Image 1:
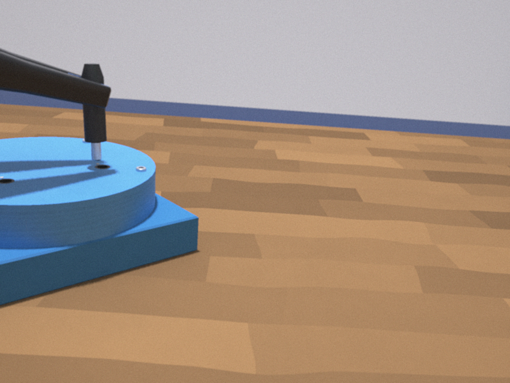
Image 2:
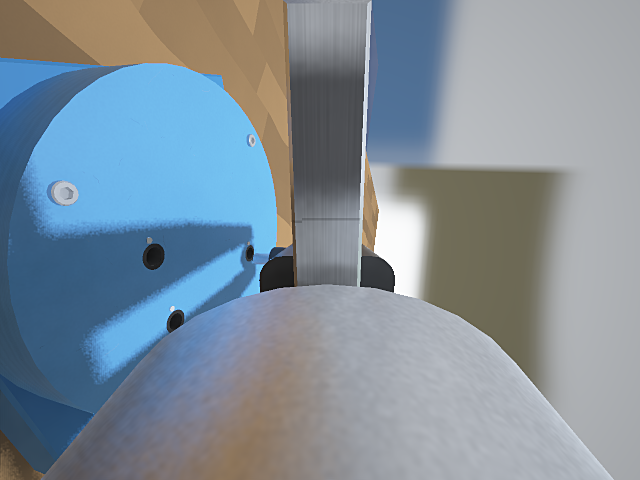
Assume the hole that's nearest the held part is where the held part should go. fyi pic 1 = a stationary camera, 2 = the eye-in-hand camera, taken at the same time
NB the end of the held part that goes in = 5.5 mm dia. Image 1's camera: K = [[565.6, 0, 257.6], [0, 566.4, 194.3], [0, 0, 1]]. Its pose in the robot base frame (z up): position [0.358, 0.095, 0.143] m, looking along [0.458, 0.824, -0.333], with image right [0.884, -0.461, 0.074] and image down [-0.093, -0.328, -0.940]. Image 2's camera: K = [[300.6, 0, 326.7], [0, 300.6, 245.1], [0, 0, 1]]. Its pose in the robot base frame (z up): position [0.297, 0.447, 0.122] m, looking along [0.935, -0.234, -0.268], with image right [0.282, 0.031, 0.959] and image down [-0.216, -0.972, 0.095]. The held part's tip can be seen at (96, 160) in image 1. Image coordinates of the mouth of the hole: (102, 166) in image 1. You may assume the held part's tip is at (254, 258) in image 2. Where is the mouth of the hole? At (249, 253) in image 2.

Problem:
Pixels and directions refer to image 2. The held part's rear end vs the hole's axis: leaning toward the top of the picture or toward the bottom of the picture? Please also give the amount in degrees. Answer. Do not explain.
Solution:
4 deg up

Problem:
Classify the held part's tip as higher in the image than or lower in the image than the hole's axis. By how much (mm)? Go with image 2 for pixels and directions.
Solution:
2 mm lower

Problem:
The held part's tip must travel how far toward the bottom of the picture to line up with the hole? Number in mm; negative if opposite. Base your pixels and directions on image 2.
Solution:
-2

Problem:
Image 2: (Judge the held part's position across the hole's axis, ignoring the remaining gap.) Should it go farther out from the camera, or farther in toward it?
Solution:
Farther out from the camera, 3 mm.

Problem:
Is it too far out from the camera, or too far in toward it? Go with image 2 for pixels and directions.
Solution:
Too far in toward the camera, 3 mm.

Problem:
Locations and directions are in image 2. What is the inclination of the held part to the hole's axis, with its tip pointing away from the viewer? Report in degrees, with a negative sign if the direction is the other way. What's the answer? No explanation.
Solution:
2
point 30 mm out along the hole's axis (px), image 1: (101, 114)
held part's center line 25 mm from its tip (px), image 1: (94, 115)
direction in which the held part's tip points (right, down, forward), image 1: [-0.03, 0.96, 0.27]
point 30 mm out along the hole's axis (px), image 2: (305, 259)
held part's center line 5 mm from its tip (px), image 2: (263, 258)
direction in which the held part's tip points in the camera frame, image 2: [-0.95, -0.02, 0.30]
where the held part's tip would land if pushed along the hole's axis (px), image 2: (246, 257)
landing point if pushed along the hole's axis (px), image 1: (96, 168)

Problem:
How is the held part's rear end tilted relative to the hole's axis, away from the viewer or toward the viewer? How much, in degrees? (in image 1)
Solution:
5 deg away

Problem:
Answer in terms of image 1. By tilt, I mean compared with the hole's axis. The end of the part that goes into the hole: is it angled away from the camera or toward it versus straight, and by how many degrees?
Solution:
Toward the camera, 5°
